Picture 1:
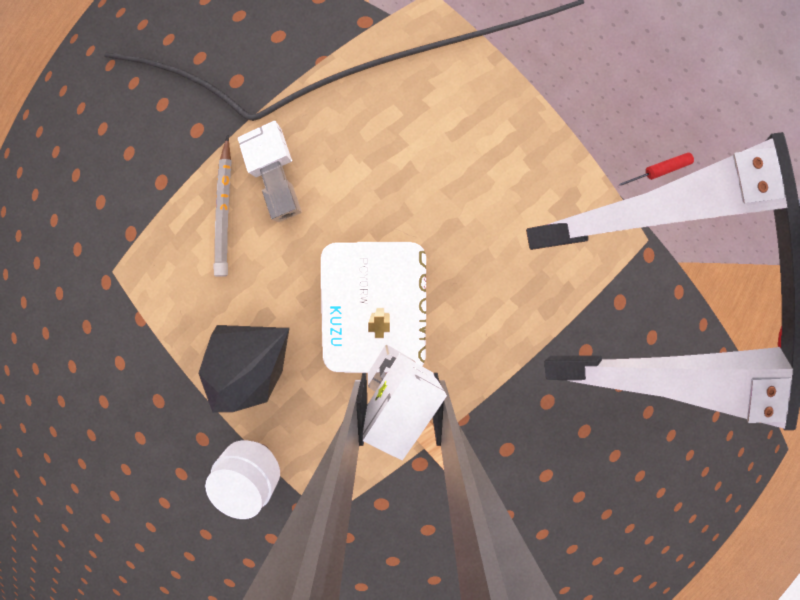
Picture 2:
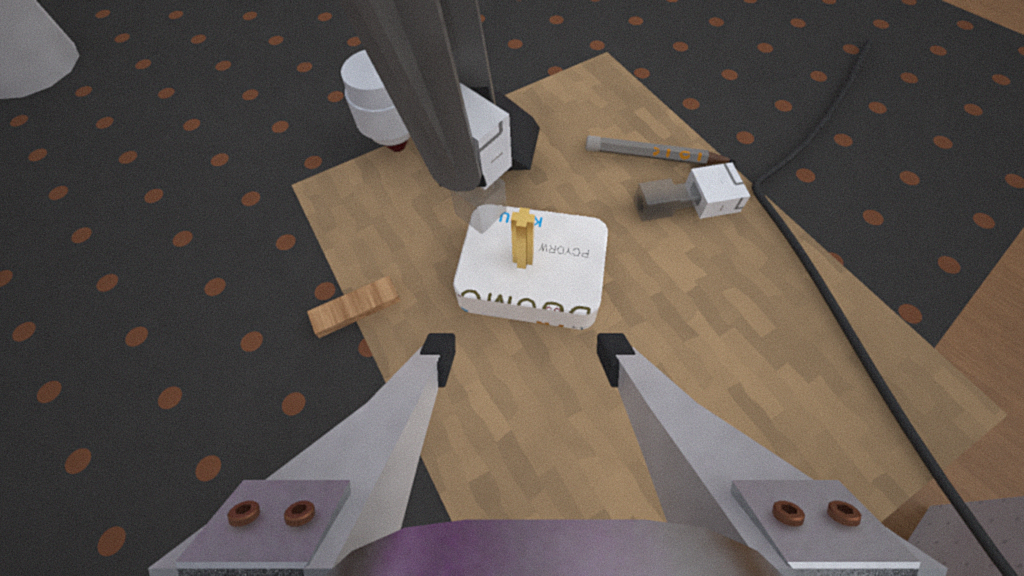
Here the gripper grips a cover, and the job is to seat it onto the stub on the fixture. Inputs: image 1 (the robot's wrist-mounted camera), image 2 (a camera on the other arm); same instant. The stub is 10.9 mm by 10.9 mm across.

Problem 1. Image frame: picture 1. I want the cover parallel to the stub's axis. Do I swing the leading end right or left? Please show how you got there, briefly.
Leading end at (391, 367)
50 mm back along its center line: (401, 405)
If it were straight, that would be at (393, 405)
The difference has a component of 7.6 px right
At about 2.84 px/mm, that's 7.6 / 2.84 = 2.7 mm
Its tail end leans asin(2.7 / 50) = 3° that way, so its leading end points left
Answer: Right

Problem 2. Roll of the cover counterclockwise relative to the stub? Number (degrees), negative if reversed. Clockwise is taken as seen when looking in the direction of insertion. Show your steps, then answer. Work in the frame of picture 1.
Across its leading end, its midline runs from (376, 358) to (407, 376)
Matched to the stub, that would run from (373, 367) to (409, 367)
So it's rolled about 32° clockwise
Answer: -32

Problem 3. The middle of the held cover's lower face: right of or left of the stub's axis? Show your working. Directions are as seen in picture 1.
Leading end at (391, 367), stub at (379, 327)
Gap along the axis ≈ 7.9 mm
Pushed straight on, it lands at (391, 363)
Its miss has a component of 12.4 px right
Scale that way ≈ 2.01 px/mm
Offset = 12.4 / 2.01 = 6.2 mm
Answer: Right

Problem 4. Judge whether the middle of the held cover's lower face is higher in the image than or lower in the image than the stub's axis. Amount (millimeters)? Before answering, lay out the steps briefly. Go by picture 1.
Leading end at (391, 367), stub at (379, 327)
Gap along the axis ≈ 7.9 mm
Pushed straight on, it lands at (391, 363)
Its miss has a component of 36.0 px down in the image
Scale that way ≈ 1.96 px/mm
Offset = 36.0 / 1.96 = 18.4 mm
Answer: Lower, 18.4 mm

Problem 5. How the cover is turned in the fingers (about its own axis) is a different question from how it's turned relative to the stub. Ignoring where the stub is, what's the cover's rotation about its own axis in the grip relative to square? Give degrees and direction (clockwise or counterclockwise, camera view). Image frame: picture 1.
32° clockwise

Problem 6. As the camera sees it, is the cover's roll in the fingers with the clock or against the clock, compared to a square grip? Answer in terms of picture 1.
with the clock
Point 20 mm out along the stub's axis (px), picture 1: (378, 334)
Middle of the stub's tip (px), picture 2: (522, 217)
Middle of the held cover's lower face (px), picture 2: (481, 212)
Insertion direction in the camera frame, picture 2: [0.02, 0.49, 0.87]
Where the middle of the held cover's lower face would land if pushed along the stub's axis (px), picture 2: (482, 222)

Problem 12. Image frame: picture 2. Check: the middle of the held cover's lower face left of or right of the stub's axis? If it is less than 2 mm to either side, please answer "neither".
Left
